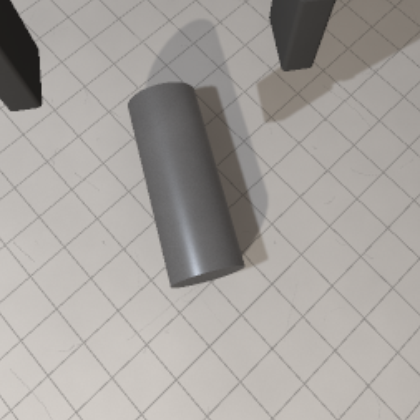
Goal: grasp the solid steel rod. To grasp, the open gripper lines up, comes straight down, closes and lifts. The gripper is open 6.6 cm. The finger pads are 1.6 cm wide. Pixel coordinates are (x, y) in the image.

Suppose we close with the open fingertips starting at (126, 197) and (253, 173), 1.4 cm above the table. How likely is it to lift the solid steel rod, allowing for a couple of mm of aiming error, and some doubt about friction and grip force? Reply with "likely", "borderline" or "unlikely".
likely
